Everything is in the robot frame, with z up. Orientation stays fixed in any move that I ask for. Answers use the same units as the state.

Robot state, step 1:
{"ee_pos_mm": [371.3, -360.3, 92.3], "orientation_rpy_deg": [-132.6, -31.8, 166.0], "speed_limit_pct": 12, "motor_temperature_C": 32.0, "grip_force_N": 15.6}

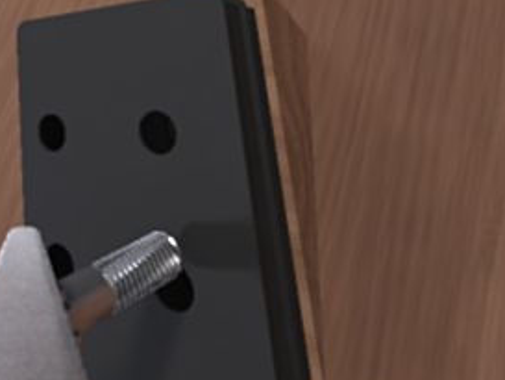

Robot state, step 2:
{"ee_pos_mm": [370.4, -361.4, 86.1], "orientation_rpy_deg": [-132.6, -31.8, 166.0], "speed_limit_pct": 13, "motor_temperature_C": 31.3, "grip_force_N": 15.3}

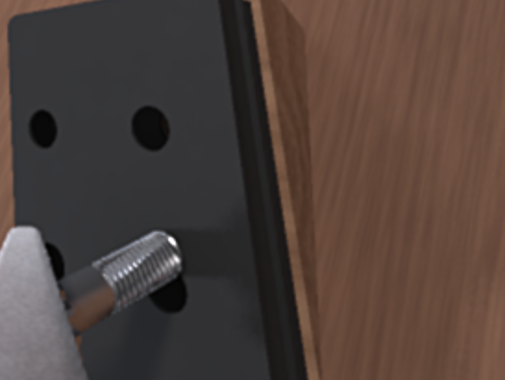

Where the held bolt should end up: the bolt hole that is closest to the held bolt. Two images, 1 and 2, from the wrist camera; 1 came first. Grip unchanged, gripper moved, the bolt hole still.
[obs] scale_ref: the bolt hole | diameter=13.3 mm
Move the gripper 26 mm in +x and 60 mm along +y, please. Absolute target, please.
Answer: [396.4, -301.4, 86.1]
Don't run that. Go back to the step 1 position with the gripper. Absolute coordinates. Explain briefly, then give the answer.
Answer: Now at [370.4, -361.4, 86.1]
Move by [0.9, 1.1, 6.2]
x: 370.4 + 0.9 = 371.3
y: -361.4 + 1.1 = -360.3
z: 86.1 + 6.2 = 92.3
Final answer: [371.3, -360.3, 92.3]
